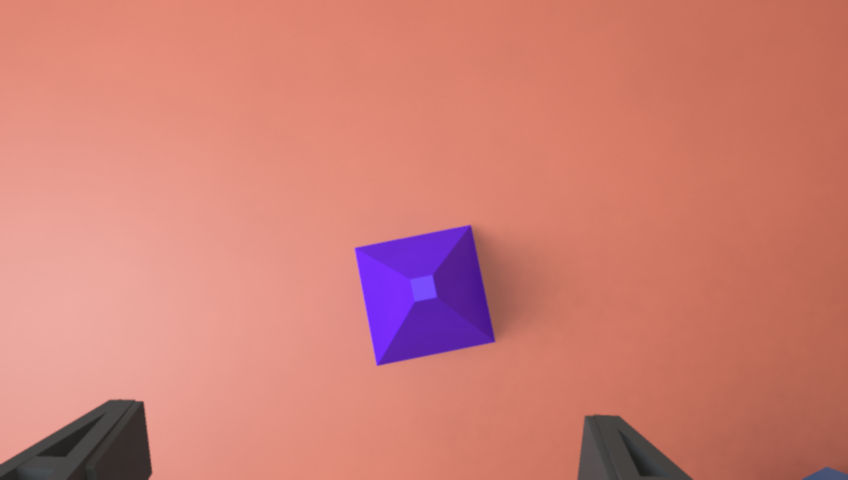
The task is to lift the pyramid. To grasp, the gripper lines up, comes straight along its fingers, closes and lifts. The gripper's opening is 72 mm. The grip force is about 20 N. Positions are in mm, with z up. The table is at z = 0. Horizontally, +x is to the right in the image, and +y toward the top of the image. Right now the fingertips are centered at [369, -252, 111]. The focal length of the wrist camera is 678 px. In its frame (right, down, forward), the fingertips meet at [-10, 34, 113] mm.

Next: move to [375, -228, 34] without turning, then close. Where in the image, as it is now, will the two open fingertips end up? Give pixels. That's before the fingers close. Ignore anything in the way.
[284, 304] and [538, 311]

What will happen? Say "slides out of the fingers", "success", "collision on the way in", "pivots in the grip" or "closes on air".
success
